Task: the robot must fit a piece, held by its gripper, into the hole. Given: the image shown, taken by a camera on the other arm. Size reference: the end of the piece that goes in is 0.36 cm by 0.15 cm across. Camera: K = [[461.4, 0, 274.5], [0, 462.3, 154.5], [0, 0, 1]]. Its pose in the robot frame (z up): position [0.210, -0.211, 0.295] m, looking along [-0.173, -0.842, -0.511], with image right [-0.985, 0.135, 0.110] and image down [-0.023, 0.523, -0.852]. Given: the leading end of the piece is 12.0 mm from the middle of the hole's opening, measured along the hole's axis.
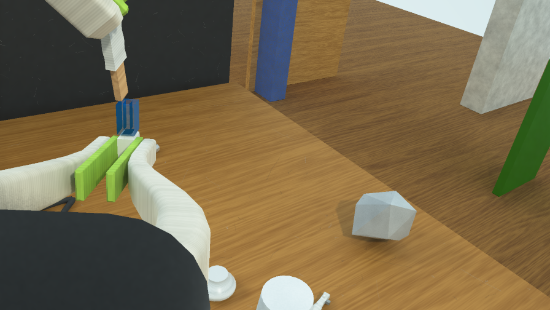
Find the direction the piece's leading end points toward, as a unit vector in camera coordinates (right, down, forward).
[-0.09, 0.73, 0.68]
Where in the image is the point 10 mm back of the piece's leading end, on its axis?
(115, 56)
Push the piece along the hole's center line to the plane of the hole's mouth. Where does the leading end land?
(123, 147)
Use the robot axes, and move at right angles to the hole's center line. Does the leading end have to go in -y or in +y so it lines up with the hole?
-y
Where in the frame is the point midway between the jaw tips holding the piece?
(119, 11)
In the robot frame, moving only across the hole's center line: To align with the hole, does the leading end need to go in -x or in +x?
+x
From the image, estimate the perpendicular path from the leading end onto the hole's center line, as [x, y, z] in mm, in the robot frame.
[4.3, -37.4, -6.3]
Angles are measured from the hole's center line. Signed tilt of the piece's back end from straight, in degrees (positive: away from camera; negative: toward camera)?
-21°
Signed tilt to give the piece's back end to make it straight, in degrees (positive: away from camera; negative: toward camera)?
+21°
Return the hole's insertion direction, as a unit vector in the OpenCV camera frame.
[-0.09, 0.93, 0.36]
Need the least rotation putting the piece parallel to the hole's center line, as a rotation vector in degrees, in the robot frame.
[21, -3, 0]
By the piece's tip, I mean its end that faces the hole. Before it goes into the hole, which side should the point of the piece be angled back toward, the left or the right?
It should be angled back toward the left.
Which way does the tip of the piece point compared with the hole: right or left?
Right
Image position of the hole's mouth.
(127, 102)
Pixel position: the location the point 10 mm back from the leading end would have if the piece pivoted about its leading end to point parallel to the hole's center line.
(120, 50)
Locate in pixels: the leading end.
(121, 96)
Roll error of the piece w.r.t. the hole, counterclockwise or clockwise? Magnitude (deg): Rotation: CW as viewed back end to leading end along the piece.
Can't tell exactly from this view: somewhere between 26° clockwise and 1° counterclockwise. A closer look or another angle would help.
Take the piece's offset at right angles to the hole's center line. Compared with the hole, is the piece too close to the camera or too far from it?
Too close
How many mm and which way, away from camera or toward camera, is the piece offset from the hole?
38.2 mm toward the camera.
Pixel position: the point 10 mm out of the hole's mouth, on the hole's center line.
(126, 69)
